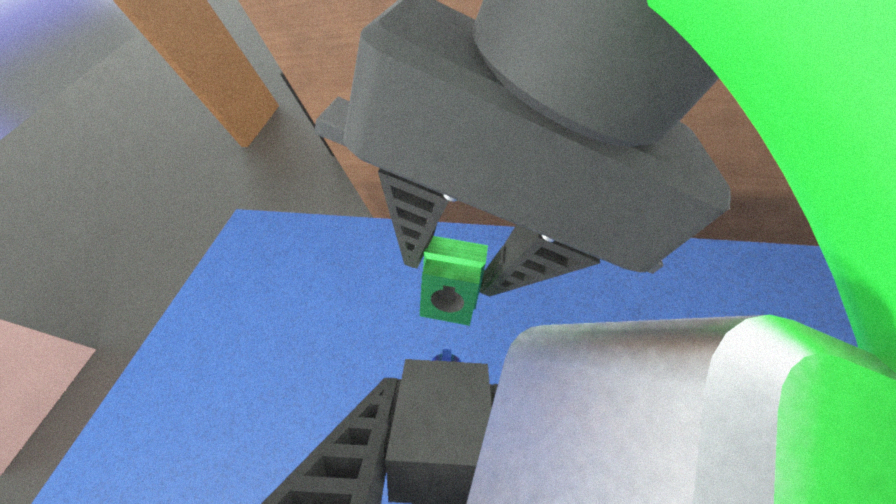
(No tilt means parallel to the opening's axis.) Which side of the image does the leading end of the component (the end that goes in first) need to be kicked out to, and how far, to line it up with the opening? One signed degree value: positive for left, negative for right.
-5.3°
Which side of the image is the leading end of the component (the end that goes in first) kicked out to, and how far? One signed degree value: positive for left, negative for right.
5.3°
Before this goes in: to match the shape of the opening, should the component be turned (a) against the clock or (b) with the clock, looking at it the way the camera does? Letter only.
b
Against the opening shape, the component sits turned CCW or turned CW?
CCW
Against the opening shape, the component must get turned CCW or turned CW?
CW
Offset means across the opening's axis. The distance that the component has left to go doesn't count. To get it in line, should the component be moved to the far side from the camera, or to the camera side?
To the camera side, 8.3 mm.
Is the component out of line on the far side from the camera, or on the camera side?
On the far side from the camera, 8.3 mm.
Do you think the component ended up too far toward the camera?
No
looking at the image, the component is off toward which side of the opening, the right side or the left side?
the right side
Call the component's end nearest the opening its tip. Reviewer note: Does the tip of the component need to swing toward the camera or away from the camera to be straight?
The tip needs to swing 13.4° toward the camera.
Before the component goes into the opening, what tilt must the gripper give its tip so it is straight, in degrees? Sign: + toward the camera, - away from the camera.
+13.4°
